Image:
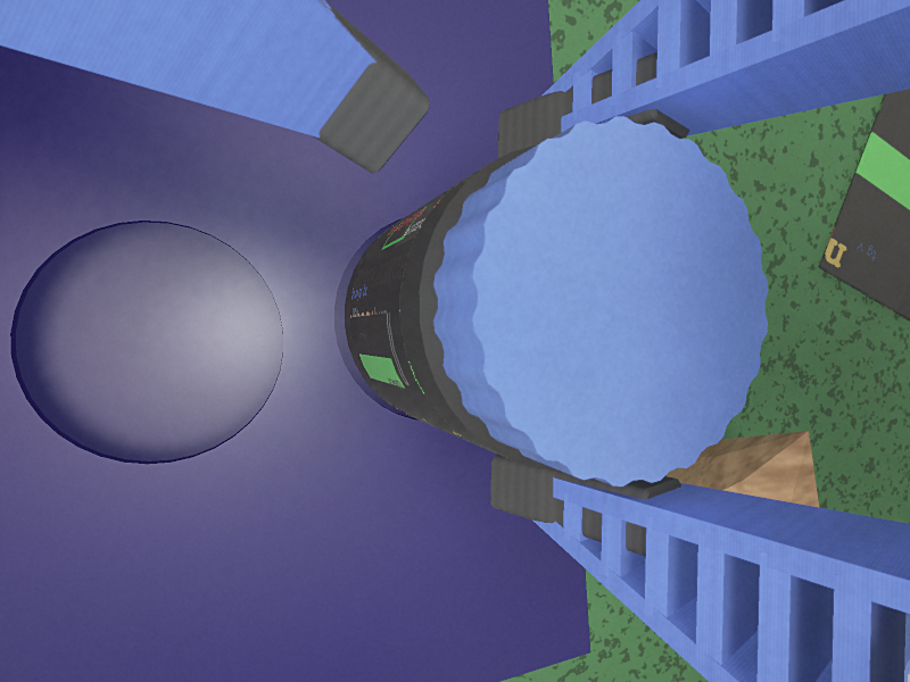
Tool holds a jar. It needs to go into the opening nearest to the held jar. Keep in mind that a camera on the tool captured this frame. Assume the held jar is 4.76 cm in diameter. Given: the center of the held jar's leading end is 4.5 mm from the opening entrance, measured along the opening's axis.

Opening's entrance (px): (439,318)
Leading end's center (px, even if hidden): (445,317)
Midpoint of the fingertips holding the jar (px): (514,311)
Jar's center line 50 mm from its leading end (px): (571,307)
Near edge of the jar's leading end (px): (351,316)
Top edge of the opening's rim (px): (439,213)
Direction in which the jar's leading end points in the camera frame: [-0.38, -0.01, 0.92]
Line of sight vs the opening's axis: 17.5°
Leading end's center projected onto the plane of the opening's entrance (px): (439,317)

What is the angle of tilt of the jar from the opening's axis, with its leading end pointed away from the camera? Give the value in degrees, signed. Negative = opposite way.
-3.6

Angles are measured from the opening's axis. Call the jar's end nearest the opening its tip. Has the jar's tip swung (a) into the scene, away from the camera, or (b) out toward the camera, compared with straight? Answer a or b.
b

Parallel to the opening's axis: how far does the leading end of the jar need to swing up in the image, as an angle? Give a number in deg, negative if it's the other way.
1.6

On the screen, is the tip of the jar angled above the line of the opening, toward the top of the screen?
No
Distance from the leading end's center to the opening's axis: 0 mm
